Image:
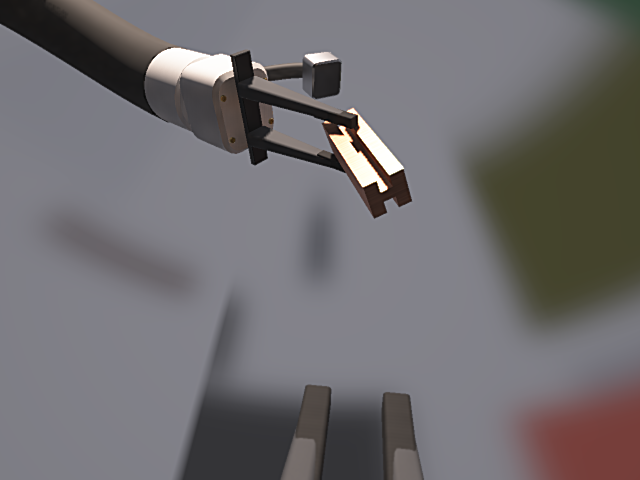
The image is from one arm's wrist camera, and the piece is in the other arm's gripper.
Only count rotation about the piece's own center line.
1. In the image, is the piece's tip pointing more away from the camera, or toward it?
Toward

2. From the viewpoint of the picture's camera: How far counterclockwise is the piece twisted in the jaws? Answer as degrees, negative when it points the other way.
+16

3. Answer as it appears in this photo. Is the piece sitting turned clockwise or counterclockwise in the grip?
Counterclockwise
